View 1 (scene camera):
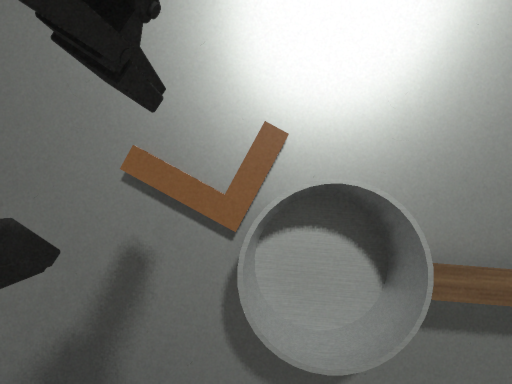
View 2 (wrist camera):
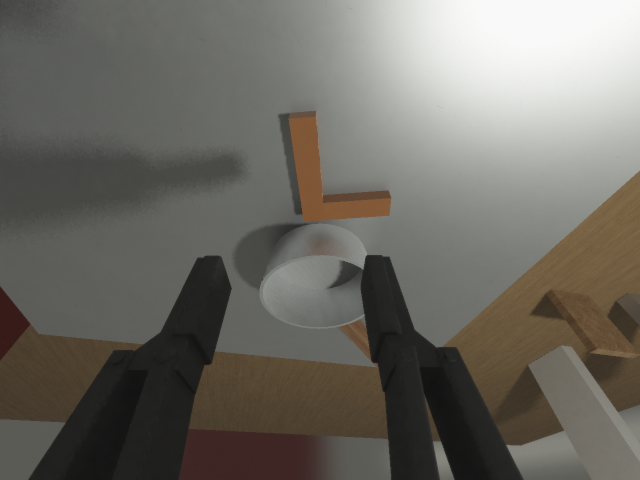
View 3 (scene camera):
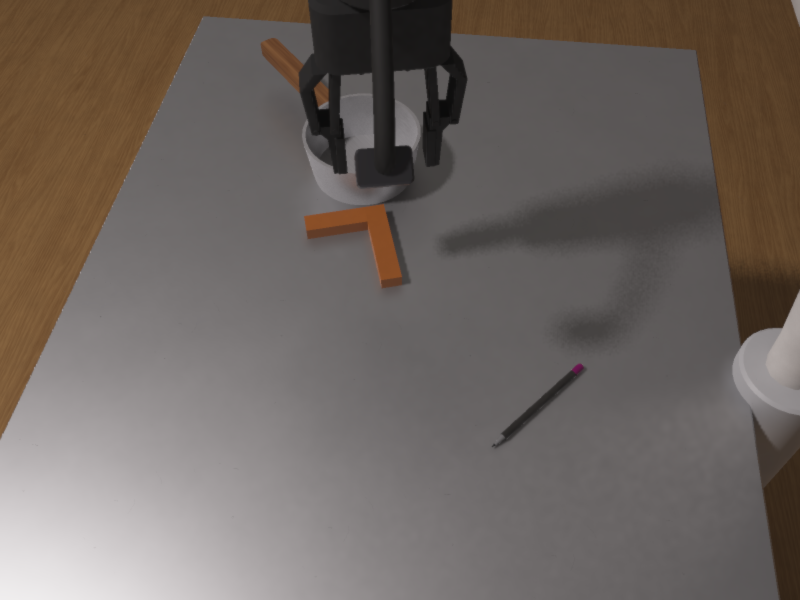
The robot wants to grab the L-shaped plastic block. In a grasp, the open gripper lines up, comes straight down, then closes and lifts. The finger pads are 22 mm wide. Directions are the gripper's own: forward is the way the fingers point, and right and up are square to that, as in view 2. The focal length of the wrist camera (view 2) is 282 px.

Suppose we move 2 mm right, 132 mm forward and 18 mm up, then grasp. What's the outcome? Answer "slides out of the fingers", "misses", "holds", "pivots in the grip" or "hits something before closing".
holds

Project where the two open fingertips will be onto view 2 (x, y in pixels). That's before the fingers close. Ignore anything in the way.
(263, 131) and (347, 132)

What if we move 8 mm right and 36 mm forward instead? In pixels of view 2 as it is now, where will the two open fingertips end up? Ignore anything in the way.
(255, 225) and (368, 225)

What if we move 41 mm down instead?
(241, 318) and (354, 317)

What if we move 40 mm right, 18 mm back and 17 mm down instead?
(307, 324) and (443, 323)

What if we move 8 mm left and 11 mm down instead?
(216, 287) and (344, 286)
